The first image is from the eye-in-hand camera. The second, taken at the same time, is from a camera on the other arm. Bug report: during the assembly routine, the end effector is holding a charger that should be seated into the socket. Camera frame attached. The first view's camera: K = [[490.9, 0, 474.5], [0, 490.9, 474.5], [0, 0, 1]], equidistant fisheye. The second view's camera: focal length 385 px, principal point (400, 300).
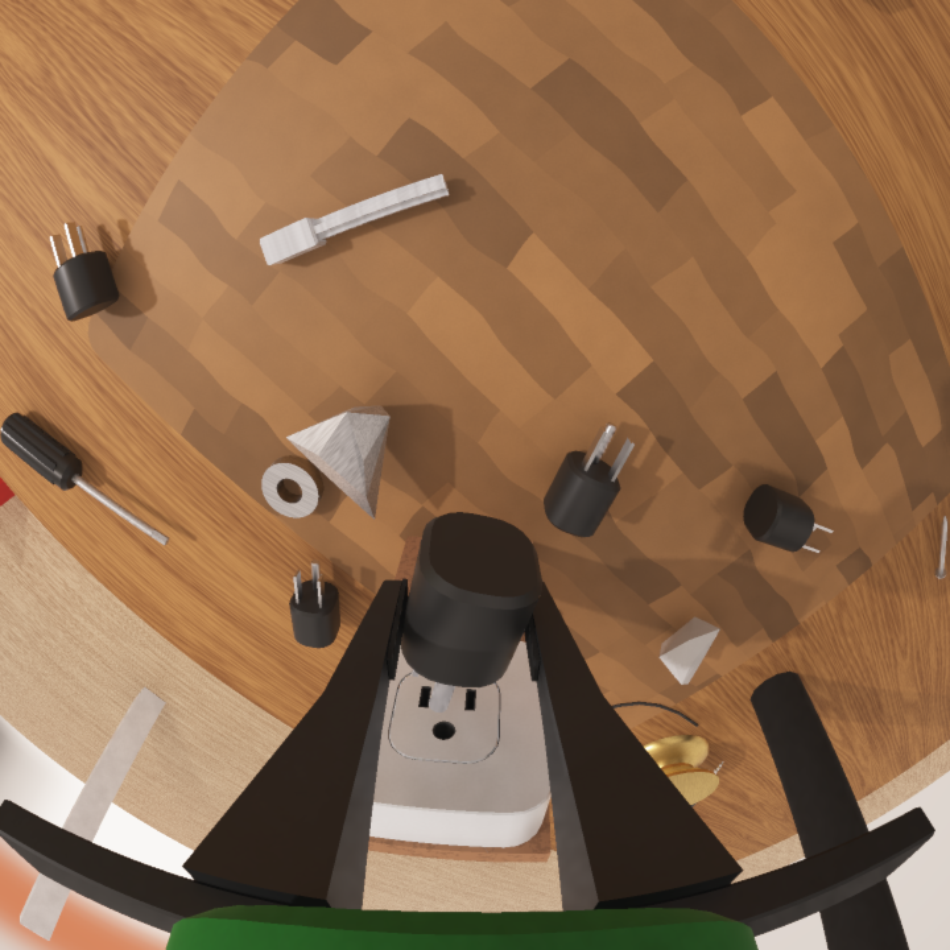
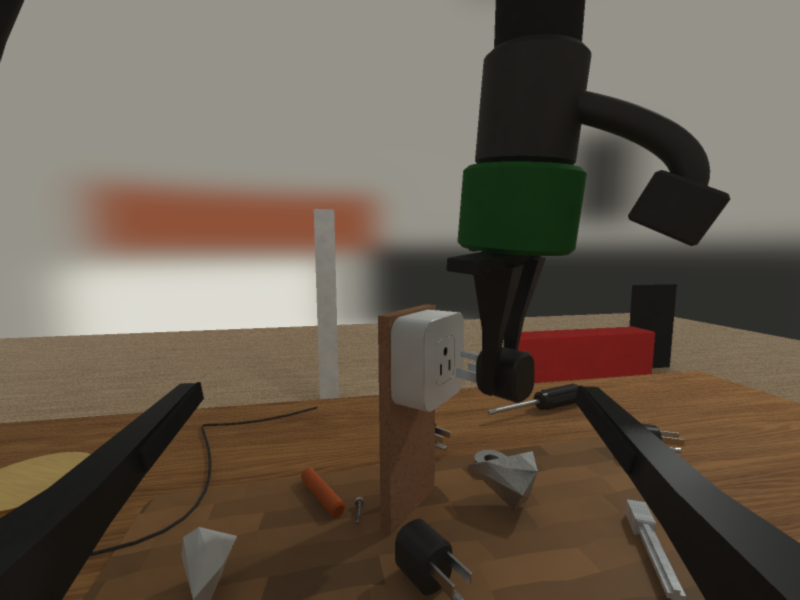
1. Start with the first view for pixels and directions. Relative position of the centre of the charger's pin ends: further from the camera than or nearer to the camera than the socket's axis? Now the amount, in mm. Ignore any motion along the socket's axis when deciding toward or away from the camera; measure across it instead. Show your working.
The first view: tip at (438, 687), socket at (446, 712)
The second view: tip at (462, 361), socket at (445, 359)
Let g be the gap along the axis, d the offset away from the first view's camera, and s the offset to the right in the first view
s ≈ -1.5 mm
In the first view it looks 6.7 mm out along the axis: 0.57 g + 0.82 d + 0.01 s = 6.7
In the second view it looks 11.0 mm out along the axis: 0.9 g + 0.19 d - 0.39 s = 11.0
Solving: g = 11.5 mm, d = 0.2 mm
Final answer: Further, 0.2 mm
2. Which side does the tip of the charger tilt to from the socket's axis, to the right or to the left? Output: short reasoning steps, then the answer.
Tip at (438, 687)
30 mm back along its center line: (465, 606)
If it were straight, that would be at (434, 602)
The difference has a component of 31.2 px to the right
At about 4.66 px/mm, that's 31.2 / 4.66 = 6.7 mm
Its tail end leans asin(6.7 / 30) = 13° that way, so its tip points to the left
Final answer: Left
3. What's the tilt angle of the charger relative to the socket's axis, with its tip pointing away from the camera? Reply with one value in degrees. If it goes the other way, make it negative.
+2
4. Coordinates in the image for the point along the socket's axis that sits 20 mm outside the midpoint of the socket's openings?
(443, 666)
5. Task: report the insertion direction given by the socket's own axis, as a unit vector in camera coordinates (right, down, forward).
[-0.01, 0.89, 0.46]
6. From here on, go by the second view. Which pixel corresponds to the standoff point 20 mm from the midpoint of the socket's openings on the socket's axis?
(473, 364)
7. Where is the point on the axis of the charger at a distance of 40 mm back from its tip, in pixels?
(516, 376)
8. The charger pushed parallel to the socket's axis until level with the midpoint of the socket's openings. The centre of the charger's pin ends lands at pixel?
(446, 359)
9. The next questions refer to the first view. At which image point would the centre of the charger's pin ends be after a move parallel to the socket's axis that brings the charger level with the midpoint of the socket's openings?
(440, 712)
